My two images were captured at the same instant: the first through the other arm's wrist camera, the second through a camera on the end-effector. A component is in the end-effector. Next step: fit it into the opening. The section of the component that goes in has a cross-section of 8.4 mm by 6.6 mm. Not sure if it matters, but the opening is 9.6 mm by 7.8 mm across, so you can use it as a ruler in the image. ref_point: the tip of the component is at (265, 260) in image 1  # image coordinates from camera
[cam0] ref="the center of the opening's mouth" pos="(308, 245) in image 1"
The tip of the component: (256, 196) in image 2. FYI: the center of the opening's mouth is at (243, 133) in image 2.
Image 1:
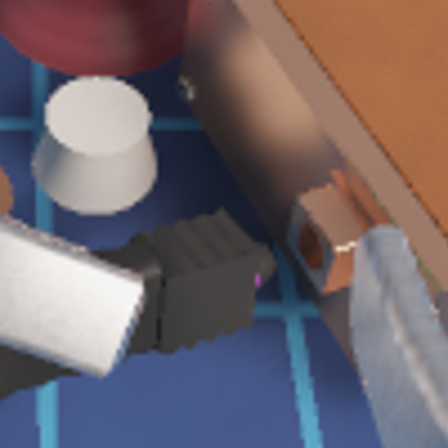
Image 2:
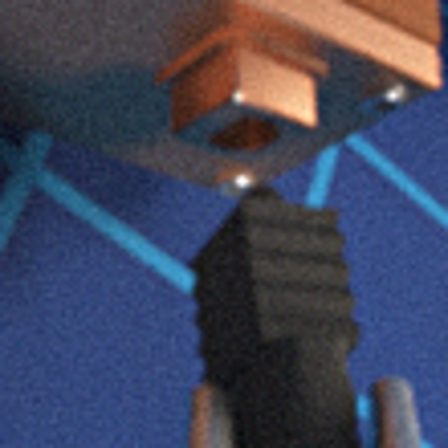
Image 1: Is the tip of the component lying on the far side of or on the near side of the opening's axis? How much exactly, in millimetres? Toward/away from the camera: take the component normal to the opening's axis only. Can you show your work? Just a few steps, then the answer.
Image 1: tip at (265, 260), opening at (308, 245)
Image 2: tip at (256, 196), opening at (243, 133)
Let g be the gap along the axis, d the offset away from image 1's camera, and s the offset downward in image 1
s ≈ -0.1 mm
In image 1 it looks 7.8 mm out along the axis: 0.91 g + 0.41 d = 7.8
In image 2 it looks 1.4 mm across the axis (right is positive): -0.94 d + 0.34 s = 1.4
Solving: g = 9.3 mm, d = -1.5 mm
Answer: 1.5 mm to the near side

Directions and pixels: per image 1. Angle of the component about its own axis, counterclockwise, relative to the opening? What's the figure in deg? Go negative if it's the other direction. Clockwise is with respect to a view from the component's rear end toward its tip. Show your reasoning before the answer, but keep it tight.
Across its tip, its midline runs from (264, 273) to (267, 247)
Matched to the opening, that would run from (262, 270) to (270, 250)
So it's rolled about 15° counterclockwise
Answer: +15

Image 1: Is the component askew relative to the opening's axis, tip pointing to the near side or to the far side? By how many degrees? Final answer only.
6° to the far side
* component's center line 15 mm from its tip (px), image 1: (191, 282)
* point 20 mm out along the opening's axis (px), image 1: (208, 280)
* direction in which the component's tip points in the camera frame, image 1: [0.90, -0.23, 0.37]
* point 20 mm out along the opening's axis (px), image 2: (247, 278)
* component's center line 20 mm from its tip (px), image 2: (276, 341)
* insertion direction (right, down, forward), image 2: [-0.04, -0.94, 0.34]
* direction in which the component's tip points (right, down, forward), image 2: [-0.13, -0.90, 0.41]
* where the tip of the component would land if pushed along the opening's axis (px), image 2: (253, 131)
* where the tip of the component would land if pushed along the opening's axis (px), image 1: (311, 244)

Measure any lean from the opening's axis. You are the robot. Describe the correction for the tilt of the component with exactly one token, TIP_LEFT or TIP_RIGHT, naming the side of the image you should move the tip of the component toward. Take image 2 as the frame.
TIP_RIGHT
